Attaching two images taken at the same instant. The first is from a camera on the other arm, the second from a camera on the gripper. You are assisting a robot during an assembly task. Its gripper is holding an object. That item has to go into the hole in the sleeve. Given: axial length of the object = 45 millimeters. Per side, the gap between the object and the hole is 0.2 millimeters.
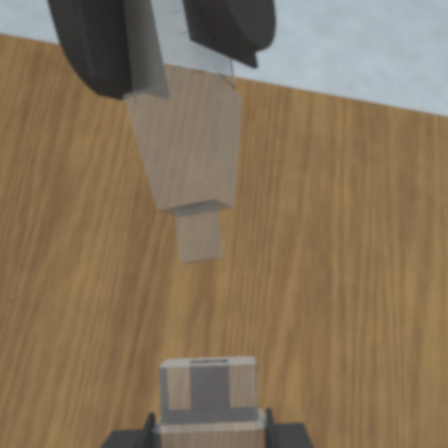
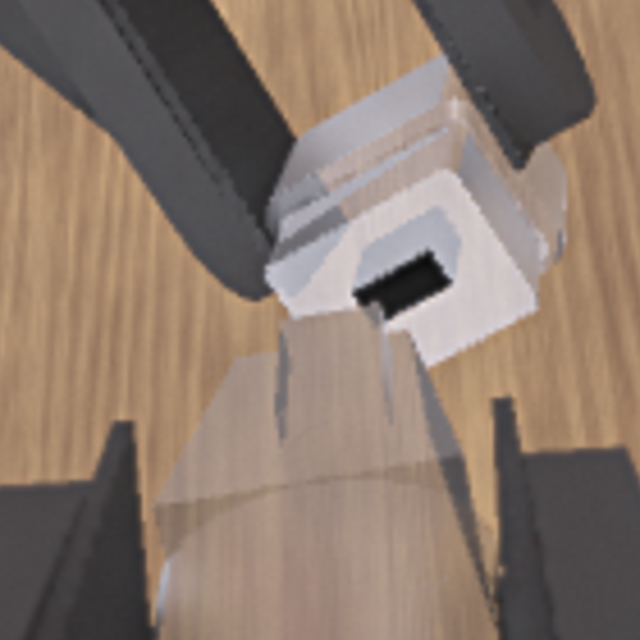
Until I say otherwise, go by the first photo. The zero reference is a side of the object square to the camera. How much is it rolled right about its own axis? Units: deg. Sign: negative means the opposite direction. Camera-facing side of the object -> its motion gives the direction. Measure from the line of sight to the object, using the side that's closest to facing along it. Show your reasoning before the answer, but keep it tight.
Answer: Across its tip, its midline runs from [184, 263] to [219, 257]
Square to the camera, that would run from [181, 262] to [221, 258]
So it's rolled about 26° left
Final answer: -26
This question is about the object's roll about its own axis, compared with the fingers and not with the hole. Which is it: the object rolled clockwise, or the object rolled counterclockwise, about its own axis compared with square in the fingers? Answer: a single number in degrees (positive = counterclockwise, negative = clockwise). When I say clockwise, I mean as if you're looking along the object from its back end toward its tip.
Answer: +7
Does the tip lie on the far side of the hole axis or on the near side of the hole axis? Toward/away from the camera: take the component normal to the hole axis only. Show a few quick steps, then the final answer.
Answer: The first photo: tip at [201, 260], hole at [209, 361]
The second photo: tip at [335, 331], hole at [401, 288]
Let g be the gap along the axis, d the offset away from the first photo's camera, and s the offset to the right in the first photo
s ≈ -0.6 mm
In the first photo it looks 15.5 mm out along the axis: 0.99 g + 0.11 d = 15.5
In the second photo it looks -3.3 mm across the axis (right is positive): 0.74 d - 0.67 s = -3.3
Solving: g = 16.2 mm, d = -5.0 mm
Final answer: near side
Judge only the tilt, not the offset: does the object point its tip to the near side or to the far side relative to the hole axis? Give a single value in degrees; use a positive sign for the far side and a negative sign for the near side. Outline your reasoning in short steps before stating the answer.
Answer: If it were straight, the object would be seen about 93° from end-on
It's seen about 99° from end-on
Its back end leans 99 - 93 = 6° to the far side, so its tip points to the near side
Final answer: -6
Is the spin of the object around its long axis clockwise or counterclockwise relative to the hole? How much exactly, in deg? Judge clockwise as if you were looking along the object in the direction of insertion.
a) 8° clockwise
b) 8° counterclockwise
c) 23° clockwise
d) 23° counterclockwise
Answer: c
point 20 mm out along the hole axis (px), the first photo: [204, 238]
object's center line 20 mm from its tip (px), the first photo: [188, 131]
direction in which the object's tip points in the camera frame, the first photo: [0.10, 0.99, 0.00]
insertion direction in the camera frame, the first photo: [0.03, 1.00, 0.09]
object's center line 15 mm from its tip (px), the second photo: [331, 461]
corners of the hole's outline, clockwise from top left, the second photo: [350, 292], [429, 248], [453, 285], [374, 328]
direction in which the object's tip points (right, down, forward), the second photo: [-0.08, -0.38, 0.92]
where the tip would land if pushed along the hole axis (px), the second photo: [365, 227]
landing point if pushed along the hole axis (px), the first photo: [205, 365]
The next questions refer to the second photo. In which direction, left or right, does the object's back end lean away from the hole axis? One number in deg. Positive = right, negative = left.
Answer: +7
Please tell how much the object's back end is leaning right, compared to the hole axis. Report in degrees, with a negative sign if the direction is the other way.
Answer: +7
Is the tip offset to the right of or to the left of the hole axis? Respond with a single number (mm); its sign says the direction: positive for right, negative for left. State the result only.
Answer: -3.4
